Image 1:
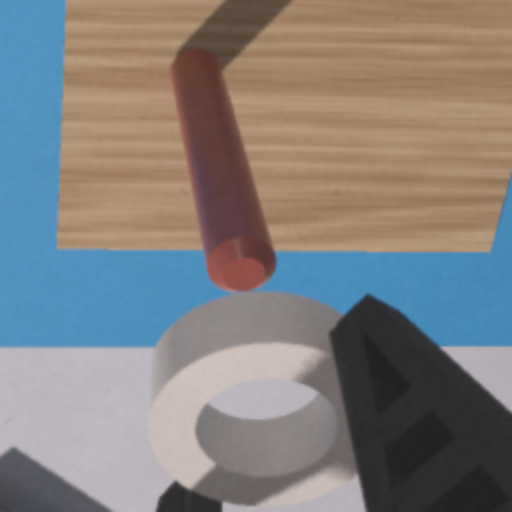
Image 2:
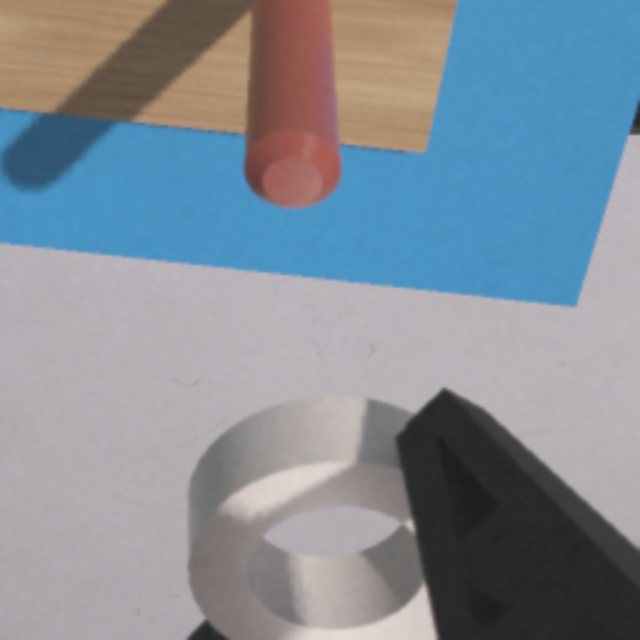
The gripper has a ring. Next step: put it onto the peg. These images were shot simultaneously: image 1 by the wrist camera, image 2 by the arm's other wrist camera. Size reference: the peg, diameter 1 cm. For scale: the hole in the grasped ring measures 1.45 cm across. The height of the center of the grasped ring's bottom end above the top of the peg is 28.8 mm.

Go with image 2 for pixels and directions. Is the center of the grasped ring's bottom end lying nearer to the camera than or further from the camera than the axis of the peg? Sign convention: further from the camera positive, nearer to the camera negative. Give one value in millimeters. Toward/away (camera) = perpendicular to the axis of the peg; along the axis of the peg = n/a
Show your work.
Image 2: leading end at (327, 498), peg at (292, 182)
Image 1: leading end at (259, 372), peg at (244, 274)
Let g be the gap along the axis, d the offset away from image 2's camera, and s the offset to the right in image 2
s ≈ 2.7 mm
In image 2 it looks 26.8 mm out along the axis: 0.61 g + 0.8 d - 0.01 s = 26.8
In image 1 it looks 10.3 mm out along the axis: 0.67 g - 0.73 d - 0.11 s = 10.3
Solving: g = 28.6 mm, d = 11.7 mm
=> +11.7
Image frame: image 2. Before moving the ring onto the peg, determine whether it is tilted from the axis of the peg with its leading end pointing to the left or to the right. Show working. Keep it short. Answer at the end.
Leading end at (327, 498)
10 mm back along its center line: (341, 600)
If it were straight, that would be at (330, 603)
The difference has a component of 10.5 px to the right
At about 12.82 px/mm, that's 10.5 / 12.82 = 0.8 mm
Its back end leans asin(0.8 / 10) = 5° that way, so its leading end points to the left
=> Left
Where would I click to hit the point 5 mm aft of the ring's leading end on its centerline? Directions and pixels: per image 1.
(264, 411)
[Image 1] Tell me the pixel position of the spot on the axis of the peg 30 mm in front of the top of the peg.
(287, 456)
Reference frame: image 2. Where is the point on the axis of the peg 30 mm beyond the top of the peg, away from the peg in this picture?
(293, 409)
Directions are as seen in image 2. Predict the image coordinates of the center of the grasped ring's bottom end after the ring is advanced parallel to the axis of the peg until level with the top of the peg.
(320, 272)
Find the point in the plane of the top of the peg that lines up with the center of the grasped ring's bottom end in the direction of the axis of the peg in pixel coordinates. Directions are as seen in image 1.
(221, 208)
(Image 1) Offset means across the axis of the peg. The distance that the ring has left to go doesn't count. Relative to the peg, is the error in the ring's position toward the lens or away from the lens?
Toward the lens
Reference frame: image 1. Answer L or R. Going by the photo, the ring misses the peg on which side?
L
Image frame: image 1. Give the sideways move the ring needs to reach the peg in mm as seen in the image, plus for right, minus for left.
+0.9 mm
